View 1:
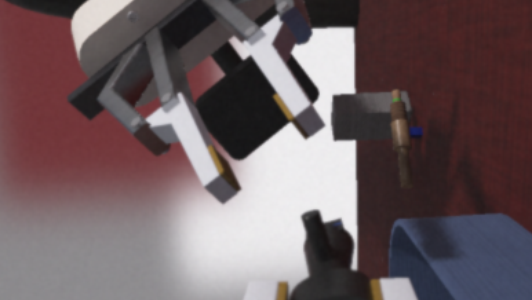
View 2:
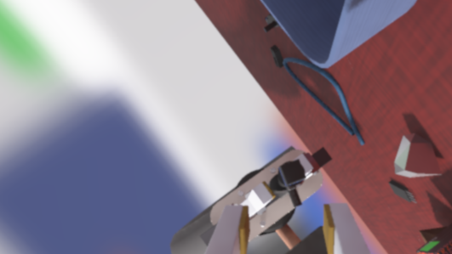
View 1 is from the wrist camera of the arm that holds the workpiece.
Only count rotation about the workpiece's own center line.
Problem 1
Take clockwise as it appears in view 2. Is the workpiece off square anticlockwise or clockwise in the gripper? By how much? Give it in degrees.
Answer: 15.2 degrees clockwise
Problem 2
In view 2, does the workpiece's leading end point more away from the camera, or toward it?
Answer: Toward
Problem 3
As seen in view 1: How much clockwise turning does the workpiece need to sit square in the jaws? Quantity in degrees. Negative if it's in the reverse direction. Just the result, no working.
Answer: 15.2
